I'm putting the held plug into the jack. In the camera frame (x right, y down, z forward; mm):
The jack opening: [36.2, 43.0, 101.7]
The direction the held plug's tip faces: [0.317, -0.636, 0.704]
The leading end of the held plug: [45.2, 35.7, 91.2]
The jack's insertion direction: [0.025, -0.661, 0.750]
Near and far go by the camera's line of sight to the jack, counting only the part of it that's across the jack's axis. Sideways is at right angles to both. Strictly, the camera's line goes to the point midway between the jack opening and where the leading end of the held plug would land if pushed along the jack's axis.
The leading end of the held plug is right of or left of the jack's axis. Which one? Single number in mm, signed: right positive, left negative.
+13.3
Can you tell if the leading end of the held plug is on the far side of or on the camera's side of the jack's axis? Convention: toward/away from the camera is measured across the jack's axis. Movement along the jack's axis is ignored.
Camera's side
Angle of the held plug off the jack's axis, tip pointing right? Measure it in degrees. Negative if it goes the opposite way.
+16
